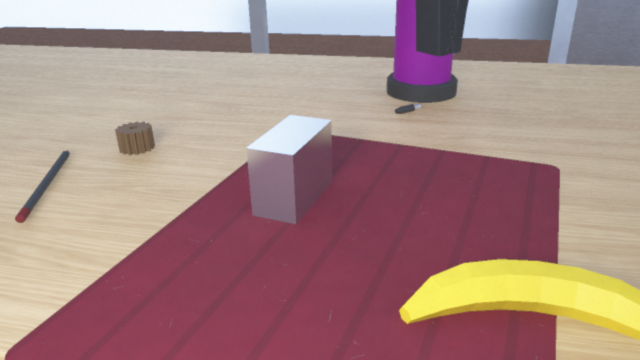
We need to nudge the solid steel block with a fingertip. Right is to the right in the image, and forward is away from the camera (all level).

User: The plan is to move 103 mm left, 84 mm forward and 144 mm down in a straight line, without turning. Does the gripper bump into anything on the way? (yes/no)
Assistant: yes
